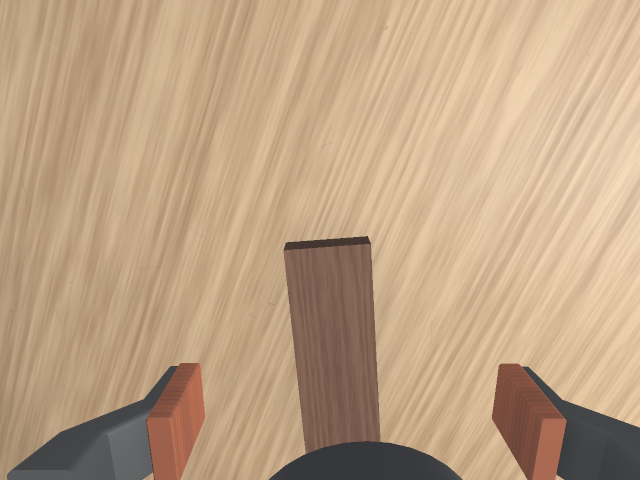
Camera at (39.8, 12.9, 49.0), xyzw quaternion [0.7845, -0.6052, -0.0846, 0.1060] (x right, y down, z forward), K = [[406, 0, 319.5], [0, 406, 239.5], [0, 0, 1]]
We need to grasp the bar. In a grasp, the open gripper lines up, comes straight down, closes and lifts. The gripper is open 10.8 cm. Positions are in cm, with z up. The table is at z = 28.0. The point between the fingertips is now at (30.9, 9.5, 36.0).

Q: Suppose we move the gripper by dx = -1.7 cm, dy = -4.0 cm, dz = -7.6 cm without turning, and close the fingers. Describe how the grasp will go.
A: A finger hits the bar on the way in.
